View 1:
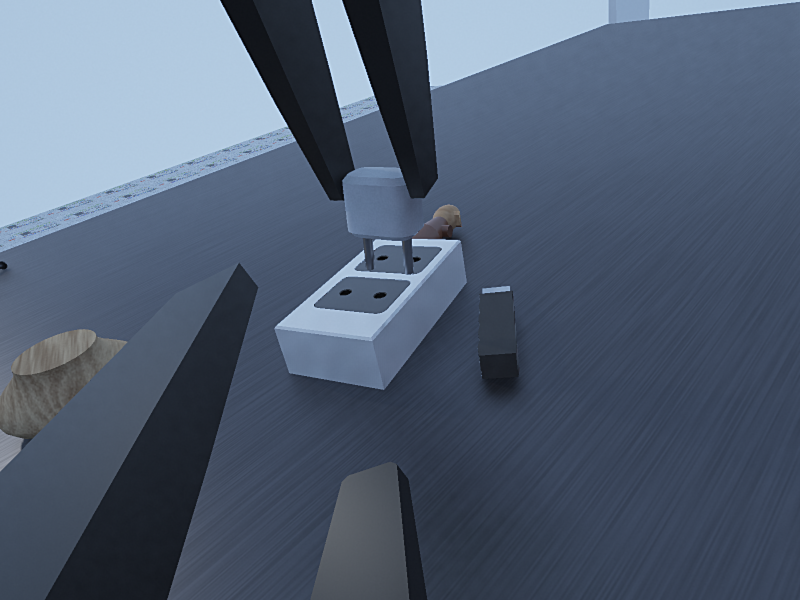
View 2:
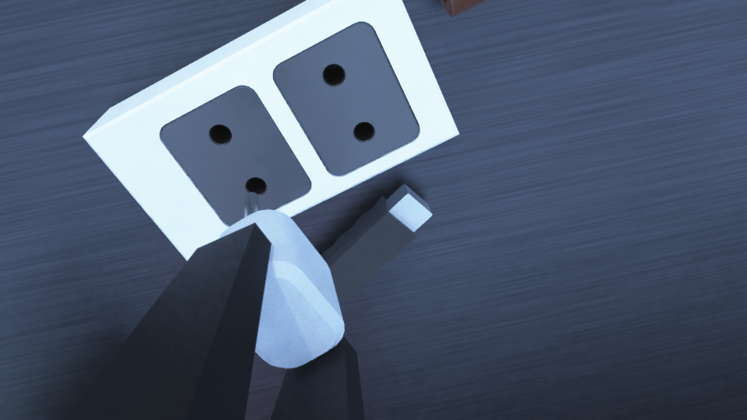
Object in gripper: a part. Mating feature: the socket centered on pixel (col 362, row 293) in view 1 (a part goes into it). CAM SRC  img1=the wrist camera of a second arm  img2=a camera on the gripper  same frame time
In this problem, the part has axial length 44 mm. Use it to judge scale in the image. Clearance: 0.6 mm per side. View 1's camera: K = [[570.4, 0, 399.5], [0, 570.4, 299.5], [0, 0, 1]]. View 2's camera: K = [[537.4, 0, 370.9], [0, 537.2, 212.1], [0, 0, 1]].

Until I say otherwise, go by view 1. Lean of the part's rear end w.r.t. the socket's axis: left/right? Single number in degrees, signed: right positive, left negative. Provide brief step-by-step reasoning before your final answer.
Tip at (389,271)
30 mm back along its center line: (383,205)
If it were straight, that would be at (376,207)
The difference has a component of 8.1 px right
At about 2.38 px/mm, that's 8.1 / 2.38 = 3.4 mm
Its rear end leans asin(3.4 / 30) = 7° that way, so its tip points left
Final answer: 7
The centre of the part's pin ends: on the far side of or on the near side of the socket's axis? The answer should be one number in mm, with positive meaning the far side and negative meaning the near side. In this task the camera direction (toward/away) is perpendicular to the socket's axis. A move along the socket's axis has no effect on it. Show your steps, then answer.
View 1: tip at (389,271), socket at (362,293)
View 2: tip at (270,221), socket at (238,161)
Let g be the gap along the axis, d the offset away from view 1's camera, and s the offset to the right in view 1
s ≈ 14.3 mm
In view 1 it looks 6.9 mm out along the axis: 0.9 g + 0.45 d - 0.01 s = 6.9
In view 2 it looks 14.5 mm out along the axis: 0.42 g - 0.9 d + 0.16 s = 14.5
Solving: g = 11.8 mm, d = -8.0 mm
Final answer: -8.0
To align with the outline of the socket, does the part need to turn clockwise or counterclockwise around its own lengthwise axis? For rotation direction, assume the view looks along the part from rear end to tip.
Clockwise
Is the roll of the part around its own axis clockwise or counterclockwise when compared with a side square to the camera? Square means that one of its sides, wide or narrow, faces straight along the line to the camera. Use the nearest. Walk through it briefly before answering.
Across its tip, its midline runs from (366,268) to (413,274)
Square to the camera, that would run from (363,273) to (415,268)
So it's rolled about 28° clockwise
Final answer: Clockwise
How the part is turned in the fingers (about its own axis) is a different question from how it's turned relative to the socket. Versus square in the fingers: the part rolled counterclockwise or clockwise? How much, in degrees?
Counterclockwise, 1 deg
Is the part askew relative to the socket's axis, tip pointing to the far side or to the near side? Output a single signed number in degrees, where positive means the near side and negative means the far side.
1
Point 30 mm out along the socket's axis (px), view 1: (348,234)
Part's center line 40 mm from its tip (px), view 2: (281,313)
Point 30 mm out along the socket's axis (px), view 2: (226,210)
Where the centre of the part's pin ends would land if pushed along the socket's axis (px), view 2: (272,201)
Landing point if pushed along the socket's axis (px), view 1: (394,294)
